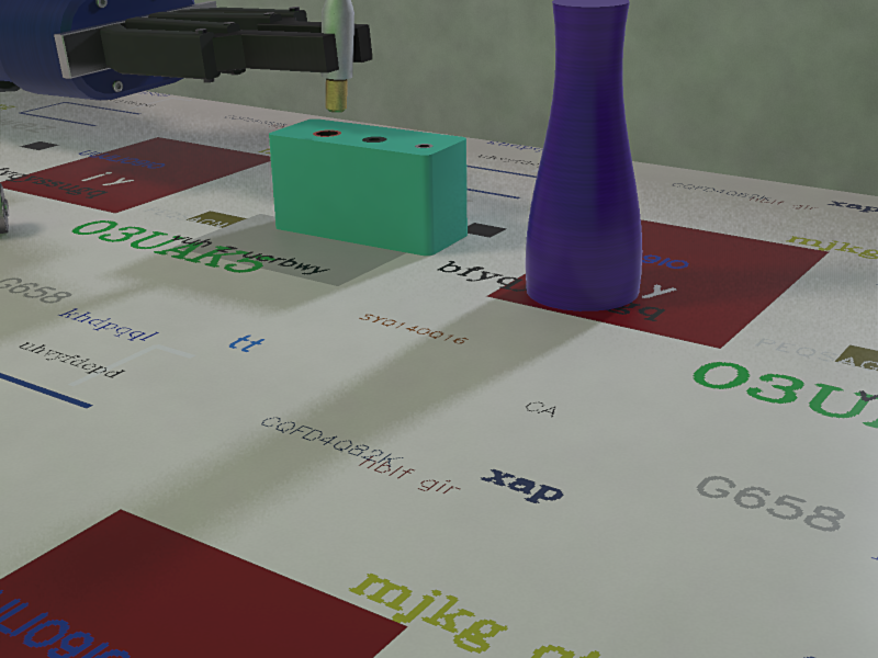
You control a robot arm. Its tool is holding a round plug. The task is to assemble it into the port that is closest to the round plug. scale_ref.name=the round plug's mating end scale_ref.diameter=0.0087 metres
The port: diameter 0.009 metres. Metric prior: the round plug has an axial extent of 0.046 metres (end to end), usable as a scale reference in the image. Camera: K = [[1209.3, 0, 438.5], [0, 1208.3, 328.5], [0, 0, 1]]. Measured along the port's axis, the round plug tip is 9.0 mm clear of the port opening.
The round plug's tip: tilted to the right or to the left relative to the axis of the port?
Left
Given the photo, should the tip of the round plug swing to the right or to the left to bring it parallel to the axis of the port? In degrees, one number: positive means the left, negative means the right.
-4
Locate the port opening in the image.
[327, 133]
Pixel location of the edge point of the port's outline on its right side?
[338, 133]
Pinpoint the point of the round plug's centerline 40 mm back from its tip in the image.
[338, 9]
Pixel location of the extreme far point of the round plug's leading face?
[335, 109]
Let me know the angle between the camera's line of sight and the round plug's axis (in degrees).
77°
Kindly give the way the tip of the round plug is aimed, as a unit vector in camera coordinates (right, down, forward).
[-0.05, 0.92, 0.39]
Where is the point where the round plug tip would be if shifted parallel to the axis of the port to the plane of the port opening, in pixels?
[337, 132]
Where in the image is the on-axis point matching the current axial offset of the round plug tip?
[325, 111]
